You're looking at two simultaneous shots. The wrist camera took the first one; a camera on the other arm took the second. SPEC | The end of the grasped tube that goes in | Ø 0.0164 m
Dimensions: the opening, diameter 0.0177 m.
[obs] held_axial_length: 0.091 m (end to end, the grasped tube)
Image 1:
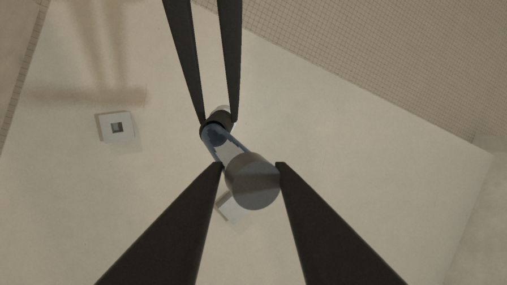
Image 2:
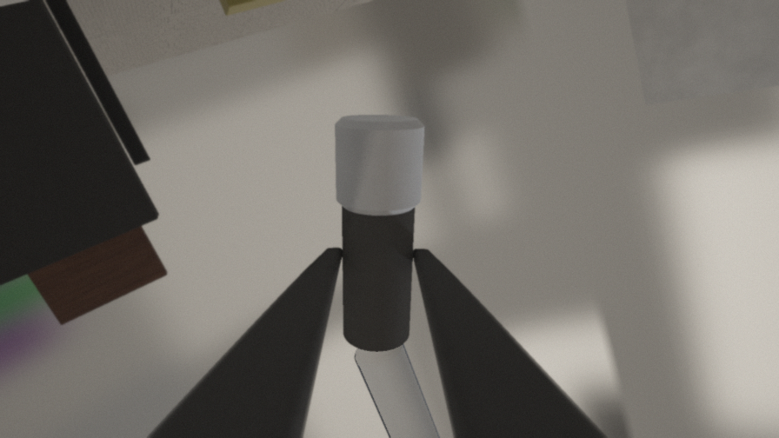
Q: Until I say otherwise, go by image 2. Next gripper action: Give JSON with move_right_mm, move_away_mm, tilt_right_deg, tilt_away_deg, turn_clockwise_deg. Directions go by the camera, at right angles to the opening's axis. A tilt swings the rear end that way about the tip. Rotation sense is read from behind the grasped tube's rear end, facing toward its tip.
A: {"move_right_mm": -0.4, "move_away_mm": -0.3, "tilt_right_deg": -20, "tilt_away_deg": -2, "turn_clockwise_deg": 0}
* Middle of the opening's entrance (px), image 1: (213, 132)
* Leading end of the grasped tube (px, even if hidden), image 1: (213, 135)
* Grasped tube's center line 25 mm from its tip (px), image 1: (220, 143)
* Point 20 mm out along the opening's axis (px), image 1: (208, 139)
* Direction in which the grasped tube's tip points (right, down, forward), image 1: [-0.31, -0.23, 0.92]
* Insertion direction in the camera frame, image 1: [0.04, -0.25, 0.97]
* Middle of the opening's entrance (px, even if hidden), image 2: (376, 331)
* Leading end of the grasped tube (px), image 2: (377, 346)
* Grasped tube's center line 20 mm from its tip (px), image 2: (396, 393)
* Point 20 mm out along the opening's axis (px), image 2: (375, 383)
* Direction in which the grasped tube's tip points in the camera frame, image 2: [-0.32, -0.89, -0.33]
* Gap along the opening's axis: 6.0 mm
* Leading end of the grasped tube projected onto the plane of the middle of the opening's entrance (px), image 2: (377, 330)
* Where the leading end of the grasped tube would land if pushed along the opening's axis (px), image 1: (214, 133)
